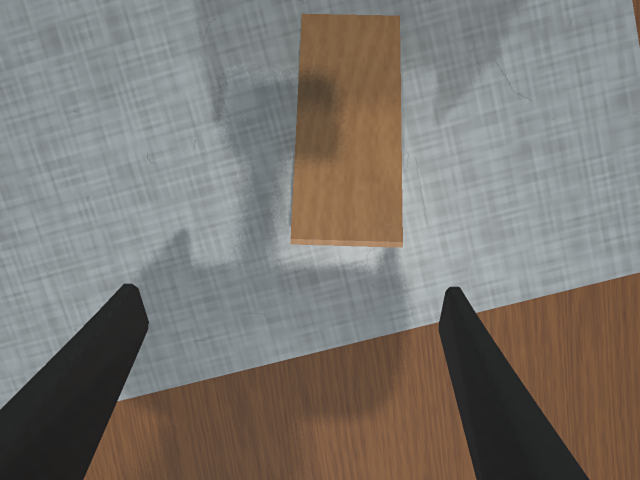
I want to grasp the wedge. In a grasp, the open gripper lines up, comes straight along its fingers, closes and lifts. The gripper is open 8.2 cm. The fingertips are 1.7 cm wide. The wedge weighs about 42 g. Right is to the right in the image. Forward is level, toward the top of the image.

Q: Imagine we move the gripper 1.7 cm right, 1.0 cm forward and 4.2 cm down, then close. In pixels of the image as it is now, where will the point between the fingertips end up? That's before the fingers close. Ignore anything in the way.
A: (347, 248)

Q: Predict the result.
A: It's held firmly, and lifts cleanly.

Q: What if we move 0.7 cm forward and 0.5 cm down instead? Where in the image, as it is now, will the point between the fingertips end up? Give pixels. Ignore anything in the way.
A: (292, 278)

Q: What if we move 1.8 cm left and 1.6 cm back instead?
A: (229, 363)

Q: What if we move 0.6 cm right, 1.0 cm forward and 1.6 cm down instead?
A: (315, 261)

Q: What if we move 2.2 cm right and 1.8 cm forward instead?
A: (373, 241)

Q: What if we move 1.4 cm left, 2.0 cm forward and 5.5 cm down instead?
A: (268, 217)

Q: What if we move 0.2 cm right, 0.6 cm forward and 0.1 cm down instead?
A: (297, 285)
